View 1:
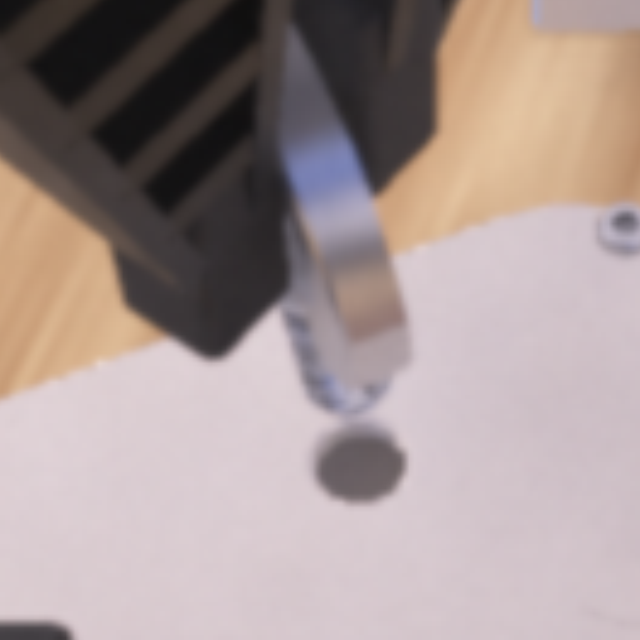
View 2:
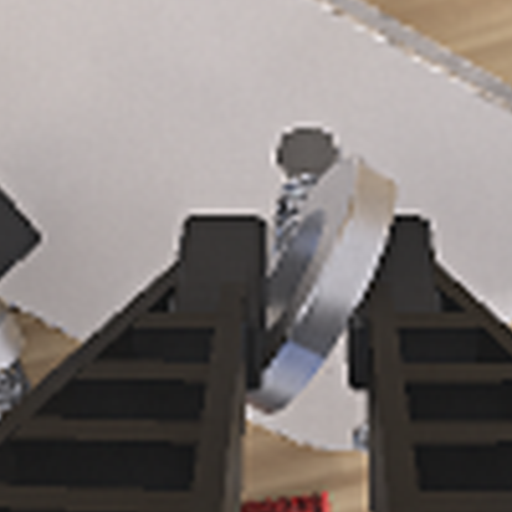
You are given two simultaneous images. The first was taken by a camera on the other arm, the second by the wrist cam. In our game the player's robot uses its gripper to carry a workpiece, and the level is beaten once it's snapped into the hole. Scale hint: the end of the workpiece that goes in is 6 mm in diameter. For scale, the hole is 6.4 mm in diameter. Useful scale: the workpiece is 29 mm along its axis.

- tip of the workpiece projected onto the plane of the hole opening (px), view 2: [307, 158]
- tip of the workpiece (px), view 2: [306, 201]
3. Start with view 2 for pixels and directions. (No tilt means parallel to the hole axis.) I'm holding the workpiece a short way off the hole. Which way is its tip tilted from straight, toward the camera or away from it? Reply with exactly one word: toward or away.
away
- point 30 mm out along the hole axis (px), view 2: [306, 313]
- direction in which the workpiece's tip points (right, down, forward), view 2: [0.00, -0.34, 0.94]
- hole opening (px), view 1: [360, 459]
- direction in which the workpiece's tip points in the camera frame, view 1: [0.06, 0.53, 0.85]
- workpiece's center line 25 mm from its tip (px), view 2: [305, 324]
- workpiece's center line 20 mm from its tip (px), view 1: [292, 162]
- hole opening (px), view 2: [307, 157]
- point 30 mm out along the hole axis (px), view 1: [313, 170]
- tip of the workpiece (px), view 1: [349, 380]
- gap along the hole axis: 10 mm
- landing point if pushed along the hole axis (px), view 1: [361, 460]
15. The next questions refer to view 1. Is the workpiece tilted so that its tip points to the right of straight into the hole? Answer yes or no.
yes
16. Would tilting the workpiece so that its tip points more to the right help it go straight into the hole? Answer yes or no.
no
